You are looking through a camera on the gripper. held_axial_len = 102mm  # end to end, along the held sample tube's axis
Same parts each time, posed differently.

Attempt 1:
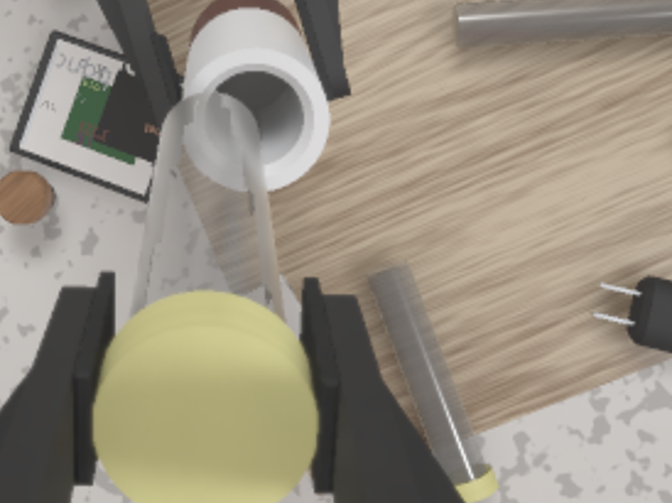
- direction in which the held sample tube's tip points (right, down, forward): [0.02, -0.29, 0.96]

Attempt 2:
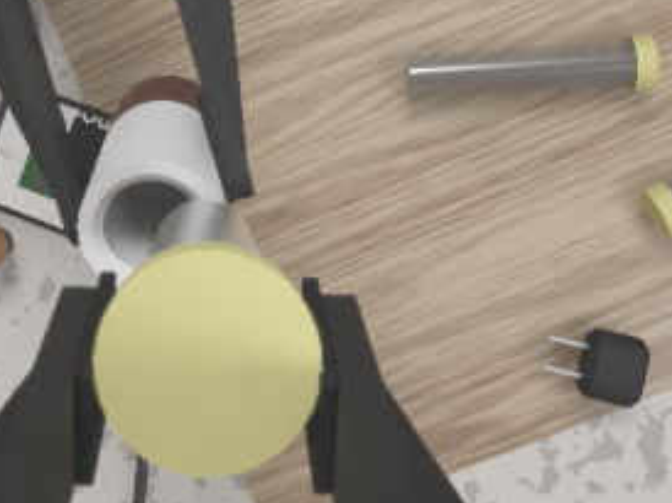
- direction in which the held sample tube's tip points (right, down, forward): [0.01, -0.01, 1.00]

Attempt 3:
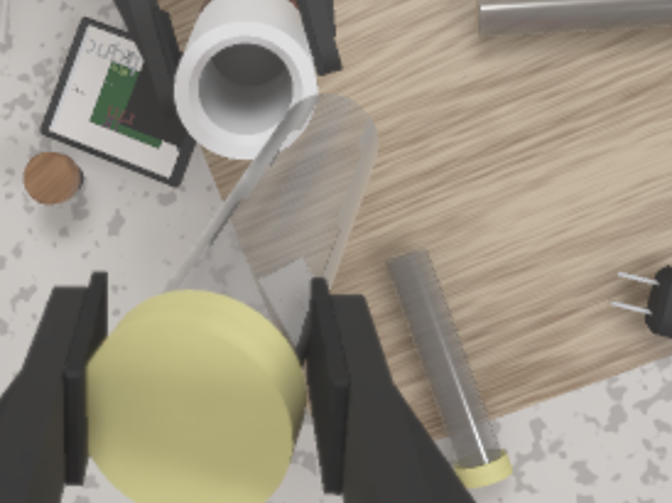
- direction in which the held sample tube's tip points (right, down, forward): [0.27, -0.29, 0.92]

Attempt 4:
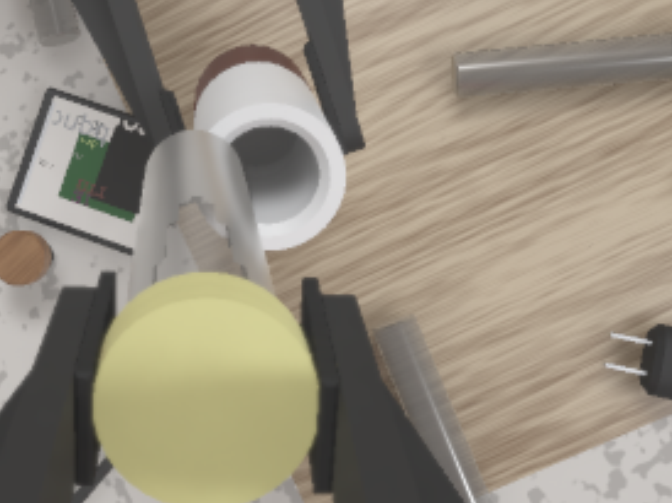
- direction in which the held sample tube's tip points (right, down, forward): [-0.01, -0.19, 0.98]

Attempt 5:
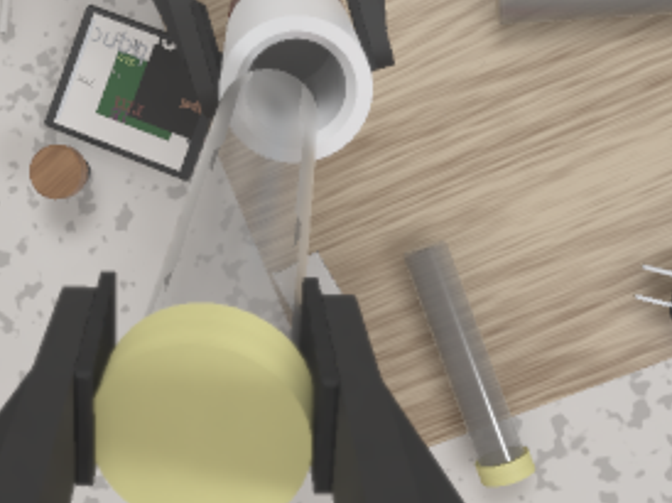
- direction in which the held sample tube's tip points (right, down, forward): [0.14, -0.35, 0.93]

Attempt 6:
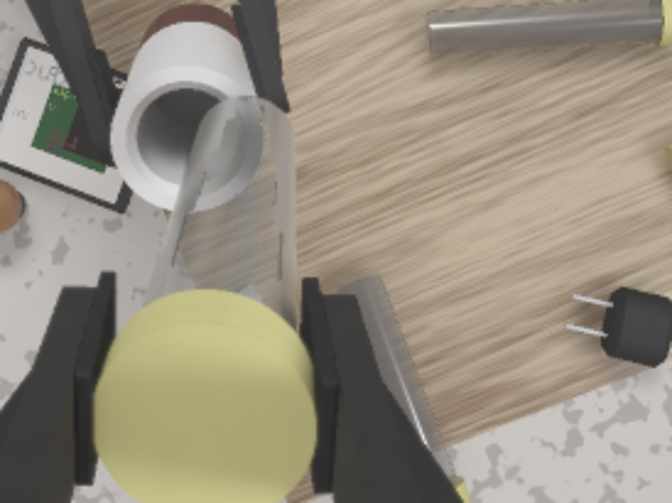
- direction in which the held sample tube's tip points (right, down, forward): [0.09, -0.28, 0.96]

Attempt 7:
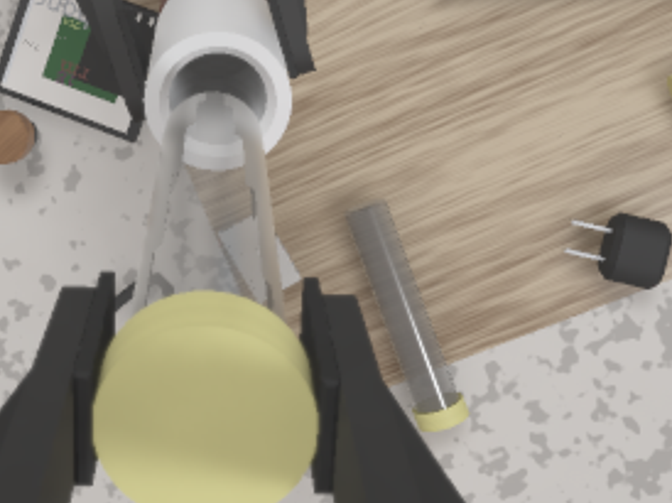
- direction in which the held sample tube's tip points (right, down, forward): [0.03, -0.29, 0.96]

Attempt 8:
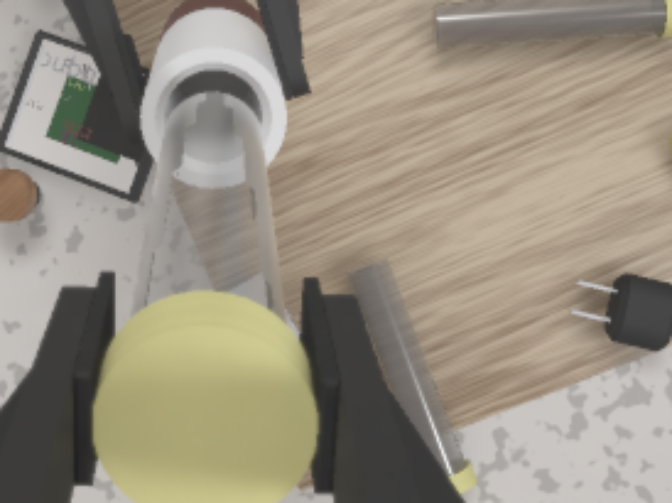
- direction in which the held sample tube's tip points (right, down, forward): [0.03, -0.29, 0.96]
